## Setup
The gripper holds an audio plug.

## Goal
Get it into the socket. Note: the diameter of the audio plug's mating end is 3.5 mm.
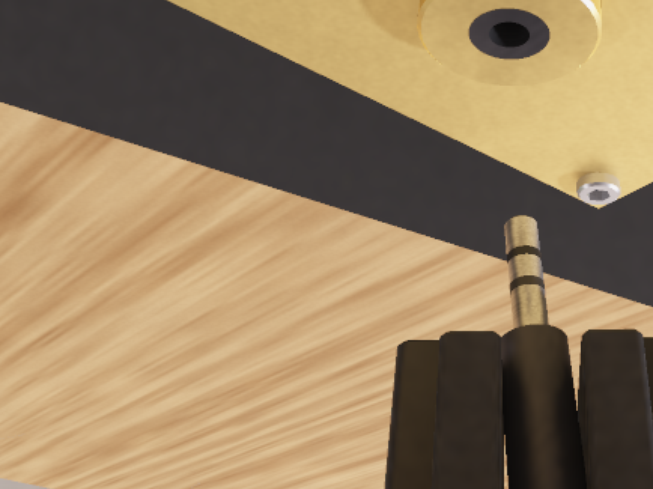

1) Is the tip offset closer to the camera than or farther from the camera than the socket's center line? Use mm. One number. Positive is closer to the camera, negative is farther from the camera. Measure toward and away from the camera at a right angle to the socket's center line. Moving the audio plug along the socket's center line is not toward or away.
-23.3

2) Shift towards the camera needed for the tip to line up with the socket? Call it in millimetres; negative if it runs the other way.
23.3

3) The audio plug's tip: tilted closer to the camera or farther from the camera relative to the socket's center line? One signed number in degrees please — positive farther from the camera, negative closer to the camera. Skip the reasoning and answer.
9

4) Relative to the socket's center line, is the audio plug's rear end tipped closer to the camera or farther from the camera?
closer

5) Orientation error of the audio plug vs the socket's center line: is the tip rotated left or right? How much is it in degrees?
left, 6°

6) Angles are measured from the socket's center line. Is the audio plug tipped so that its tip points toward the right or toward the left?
Its tip points toward the left.

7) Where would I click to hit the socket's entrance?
(509, 34)

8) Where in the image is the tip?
(520, 221)

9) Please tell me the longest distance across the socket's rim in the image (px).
41 px

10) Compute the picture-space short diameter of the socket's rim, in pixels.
25 px

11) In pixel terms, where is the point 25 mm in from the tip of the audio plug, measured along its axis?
(545, 459)

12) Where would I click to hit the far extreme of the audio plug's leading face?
(520, 228)

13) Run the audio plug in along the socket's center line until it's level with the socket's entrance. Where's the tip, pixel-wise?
(522, 165)
